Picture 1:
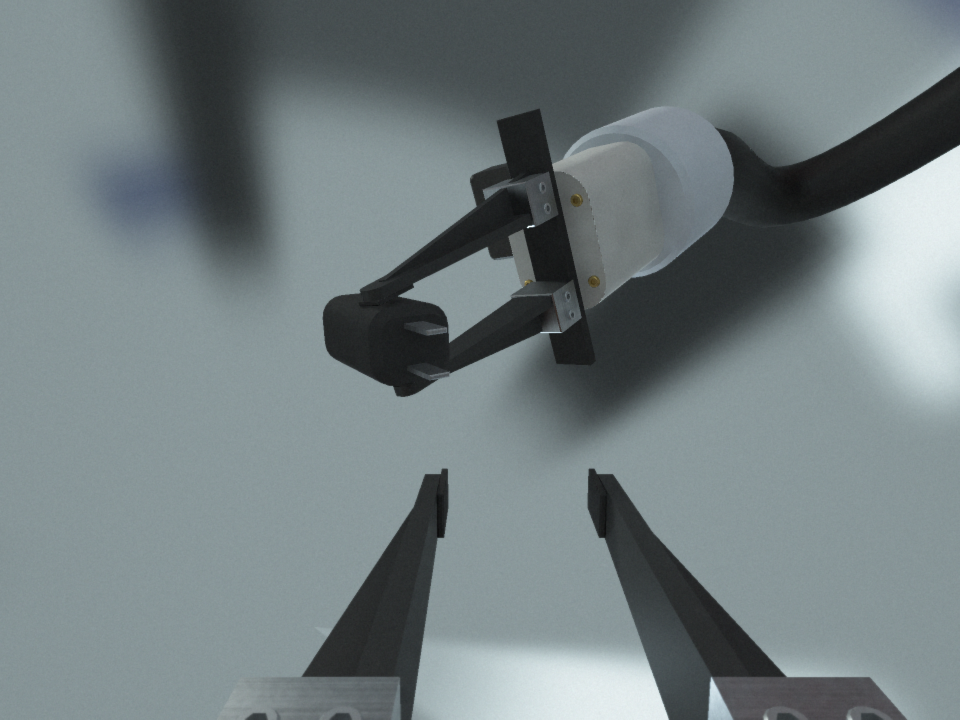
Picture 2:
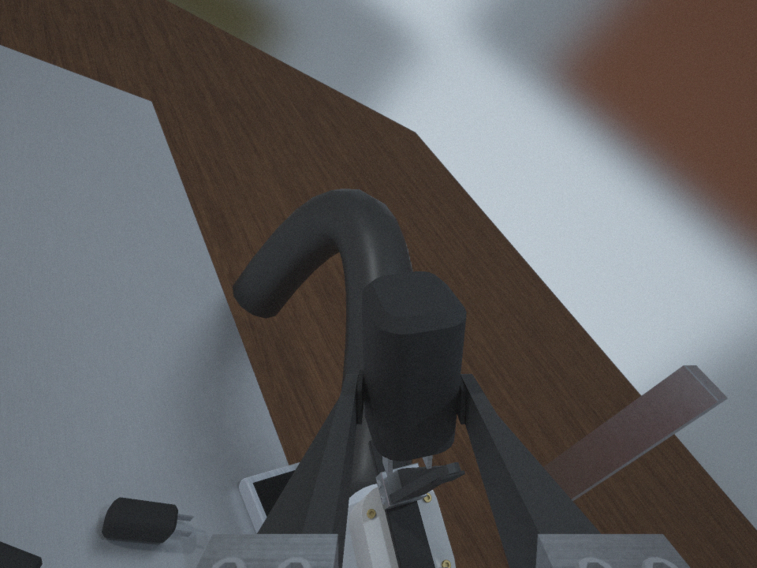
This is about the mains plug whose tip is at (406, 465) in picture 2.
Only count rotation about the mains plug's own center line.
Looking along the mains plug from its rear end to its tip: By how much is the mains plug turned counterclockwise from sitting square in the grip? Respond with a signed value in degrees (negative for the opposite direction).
15

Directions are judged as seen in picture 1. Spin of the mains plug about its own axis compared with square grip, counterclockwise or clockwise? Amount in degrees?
clockwise, 15°

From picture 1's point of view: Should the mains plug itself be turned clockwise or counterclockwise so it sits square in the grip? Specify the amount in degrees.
counterclockwise, 15°

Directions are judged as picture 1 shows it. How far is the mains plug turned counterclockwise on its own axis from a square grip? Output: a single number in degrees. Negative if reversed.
-15
